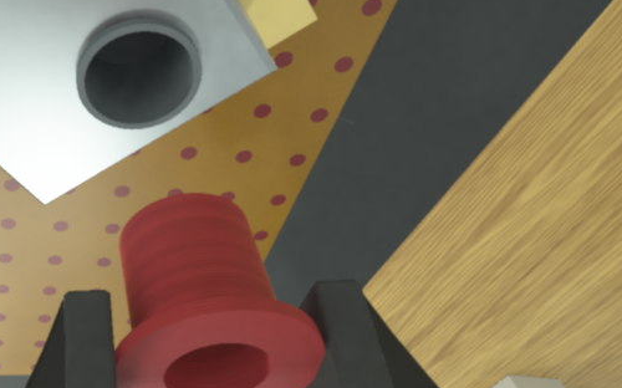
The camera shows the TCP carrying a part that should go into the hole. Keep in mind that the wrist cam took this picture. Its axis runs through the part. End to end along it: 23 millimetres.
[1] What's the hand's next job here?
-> It's lined up and straight, so slide it straight in.
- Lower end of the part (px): (183, 239)
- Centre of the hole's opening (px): (139, 80)
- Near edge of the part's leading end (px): (173, 195)
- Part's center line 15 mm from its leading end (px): (204, 322)
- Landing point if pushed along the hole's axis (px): (143, 78)
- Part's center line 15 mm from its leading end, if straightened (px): (204, 322)
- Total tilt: 0 deg
